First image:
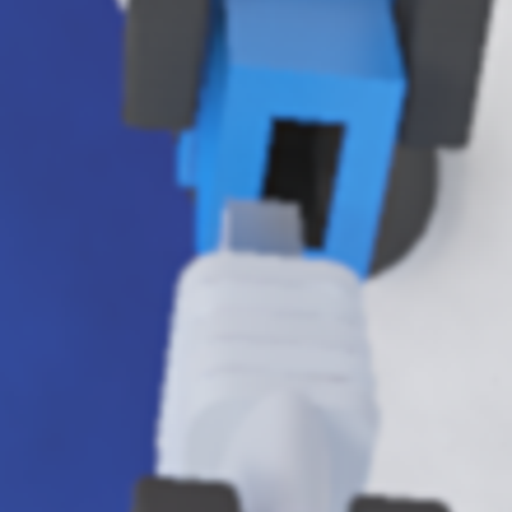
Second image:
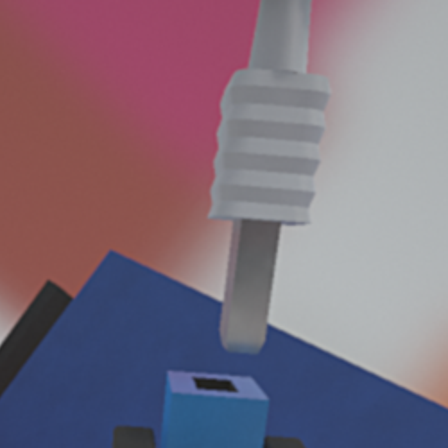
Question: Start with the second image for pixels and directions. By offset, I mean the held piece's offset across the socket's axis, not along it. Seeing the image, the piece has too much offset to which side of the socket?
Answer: The right

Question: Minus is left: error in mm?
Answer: 3.4 mm

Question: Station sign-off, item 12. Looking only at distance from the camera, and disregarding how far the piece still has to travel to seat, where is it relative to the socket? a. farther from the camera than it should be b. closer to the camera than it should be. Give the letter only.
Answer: a

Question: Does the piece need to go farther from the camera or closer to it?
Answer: Closer to the camera, by 4.4 mm.

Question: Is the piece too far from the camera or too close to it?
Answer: Too far from the camera, by 4.4 mm.
